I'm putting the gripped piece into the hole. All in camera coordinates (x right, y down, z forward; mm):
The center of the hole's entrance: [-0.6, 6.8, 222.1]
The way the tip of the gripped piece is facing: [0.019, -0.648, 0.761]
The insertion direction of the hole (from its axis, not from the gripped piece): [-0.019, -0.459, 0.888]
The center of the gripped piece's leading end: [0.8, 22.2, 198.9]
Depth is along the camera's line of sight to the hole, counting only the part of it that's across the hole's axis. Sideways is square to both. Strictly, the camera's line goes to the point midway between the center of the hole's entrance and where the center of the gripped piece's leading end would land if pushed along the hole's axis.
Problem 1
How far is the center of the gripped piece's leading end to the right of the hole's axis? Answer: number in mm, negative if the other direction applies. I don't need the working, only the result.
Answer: 1
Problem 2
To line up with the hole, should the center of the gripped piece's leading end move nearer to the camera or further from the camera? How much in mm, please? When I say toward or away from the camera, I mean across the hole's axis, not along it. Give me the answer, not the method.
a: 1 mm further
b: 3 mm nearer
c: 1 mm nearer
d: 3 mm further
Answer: b
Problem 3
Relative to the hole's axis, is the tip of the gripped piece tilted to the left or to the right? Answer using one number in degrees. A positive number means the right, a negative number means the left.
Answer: 3
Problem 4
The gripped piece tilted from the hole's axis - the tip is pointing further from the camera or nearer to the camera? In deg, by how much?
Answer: 13 deg nearer
